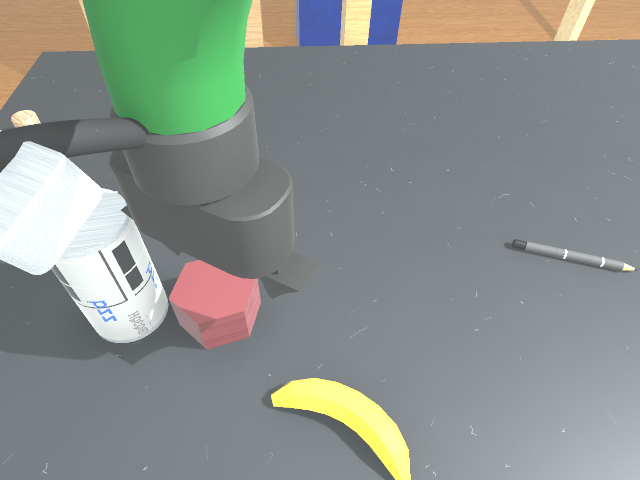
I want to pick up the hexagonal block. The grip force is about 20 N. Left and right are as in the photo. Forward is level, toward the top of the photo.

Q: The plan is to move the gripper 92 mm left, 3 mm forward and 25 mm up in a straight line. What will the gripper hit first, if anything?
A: The can
